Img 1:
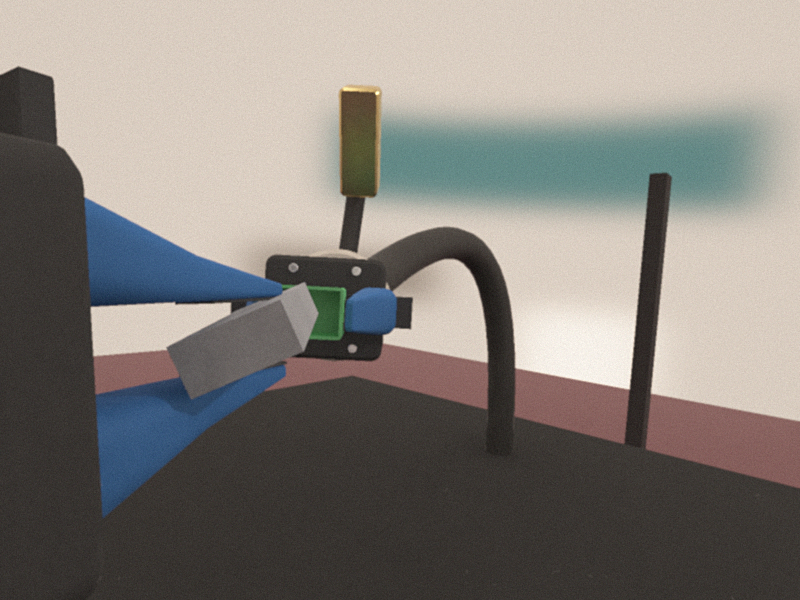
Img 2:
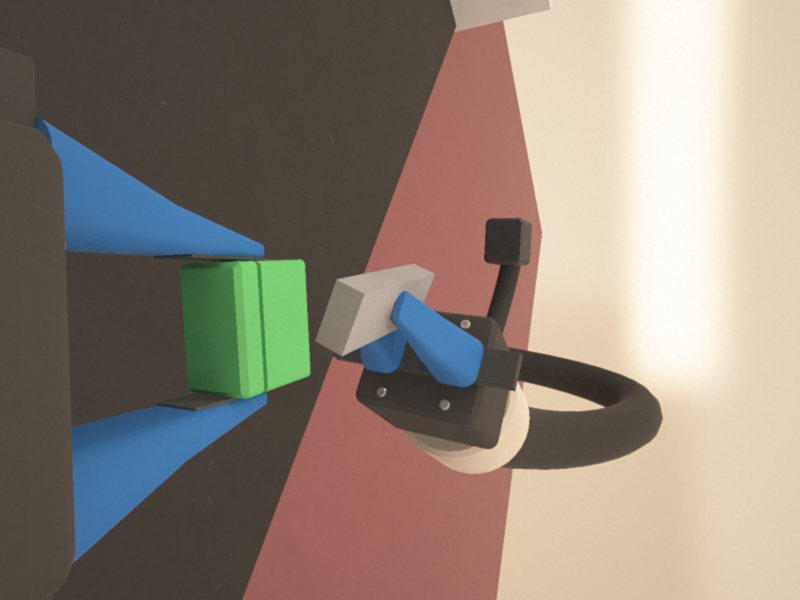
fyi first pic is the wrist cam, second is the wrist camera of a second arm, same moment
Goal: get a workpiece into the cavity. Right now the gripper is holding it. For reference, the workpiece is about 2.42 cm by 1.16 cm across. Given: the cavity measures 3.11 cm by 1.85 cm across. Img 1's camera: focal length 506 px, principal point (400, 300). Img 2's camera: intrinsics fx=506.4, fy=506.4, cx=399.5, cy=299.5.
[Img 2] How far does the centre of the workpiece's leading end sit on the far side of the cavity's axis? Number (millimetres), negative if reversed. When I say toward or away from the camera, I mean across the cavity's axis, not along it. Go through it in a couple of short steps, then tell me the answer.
Tip at (339, 318), cavity at (278, 318)
Gap along the axis ≈ 29.6 mm
Pushed straight in, it lands at (282, 330)
Its miss has a component of 1.4 px nearer to the camera
Scale that way ≈ 2.65 px/mm
Offset = 1.4 / 2.65 = 0.5 mm
Answer: -0.5

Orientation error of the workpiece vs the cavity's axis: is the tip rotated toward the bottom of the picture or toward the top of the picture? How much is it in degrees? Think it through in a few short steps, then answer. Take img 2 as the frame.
Tip at (339, 318)
50 mm back along its center line: (397, 298)
If it were straight, that would be at (403, 304)
The difference has a component of 7.1 px toward the top of the picture
At about 2.31 px/mm, that's 7.1 / 2.31 = 3.1 mm
Its rear end leans asin(3.1 / 50) = 4° that way, so its tip points toward the bottom of the picture
Answer: 4° down

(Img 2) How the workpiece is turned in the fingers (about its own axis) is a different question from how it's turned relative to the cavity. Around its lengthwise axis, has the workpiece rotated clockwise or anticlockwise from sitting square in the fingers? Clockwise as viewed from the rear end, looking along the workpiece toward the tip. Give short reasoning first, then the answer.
Across its tip, its midline runs from (328, 348) to (350, 286)
Square in the fingers, that would run from (338, 352) to (339, 283)
So it's rolled about 21° anticlockwise
Answer: Anticlockwise

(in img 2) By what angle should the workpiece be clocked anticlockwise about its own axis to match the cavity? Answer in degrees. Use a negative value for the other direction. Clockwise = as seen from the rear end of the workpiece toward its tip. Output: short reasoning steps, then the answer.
Across its tip, its midline runs from (328, 348) to (350, 286)
Matched to the cavity, that would run from (341, 352) to (336, 283)
So it's rolled about 26° anticlockwise
Answer: -26

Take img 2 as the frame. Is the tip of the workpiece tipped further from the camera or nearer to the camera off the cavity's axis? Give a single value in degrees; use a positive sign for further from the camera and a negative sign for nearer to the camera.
-3

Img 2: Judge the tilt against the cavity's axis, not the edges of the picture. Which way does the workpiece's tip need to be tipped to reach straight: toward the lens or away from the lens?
Away from the lens, by 3°.

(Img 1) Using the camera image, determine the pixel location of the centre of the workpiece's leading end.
(278, 311)

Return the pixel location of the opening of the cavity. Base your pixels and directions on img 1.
(300, 312)

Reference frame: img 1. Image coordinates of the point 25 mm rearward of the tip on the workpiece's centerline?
(268, 320)

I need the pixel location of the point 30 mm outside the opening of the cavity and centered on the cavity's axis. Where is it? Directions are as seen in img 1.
(289, 316)

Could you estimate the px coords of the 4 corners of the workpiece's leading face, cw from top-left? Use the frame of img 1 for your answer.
(237, 310), (304, 282), (318, 313), (252, 341)

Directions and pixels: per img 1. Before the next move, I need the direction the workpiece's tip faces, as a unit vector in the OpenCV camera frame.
[-0.12, -0.08, 0.99]

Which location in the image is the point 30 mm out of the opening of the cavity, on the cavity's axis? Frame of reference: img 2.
(336, 307)

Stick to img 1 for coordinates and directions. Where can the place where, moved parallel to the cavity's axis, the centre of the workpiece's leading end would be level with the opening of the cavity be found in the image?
(291, 308)

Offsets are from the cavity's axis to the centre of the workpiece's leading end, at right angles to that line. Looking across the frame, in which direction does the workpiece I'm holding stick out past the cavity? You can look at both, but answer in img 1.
To the left.

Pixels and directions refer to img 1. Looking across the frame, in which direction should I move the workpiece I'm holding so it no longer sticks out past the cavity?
To the right.

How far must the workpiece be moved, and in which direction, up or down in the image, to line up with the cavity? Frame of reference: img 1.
1.4 mm down

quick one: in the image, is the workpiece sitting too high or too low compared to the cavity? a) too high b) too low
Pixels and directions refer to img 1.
a
